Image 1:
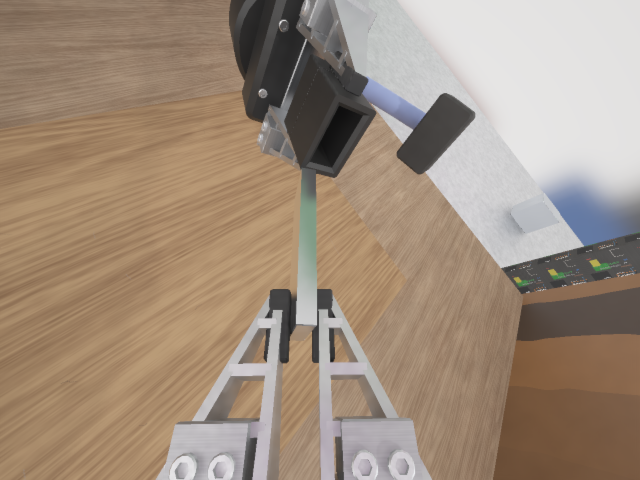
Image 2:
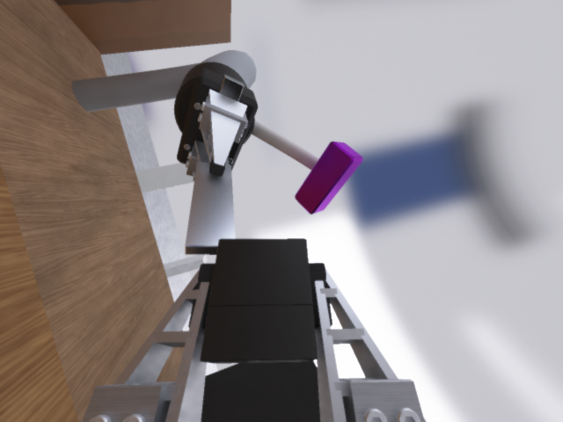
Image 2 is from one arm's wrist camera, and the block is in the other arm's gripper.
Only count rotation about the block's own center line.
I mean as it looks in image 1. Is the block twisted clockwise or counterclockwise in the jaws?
Clockwise
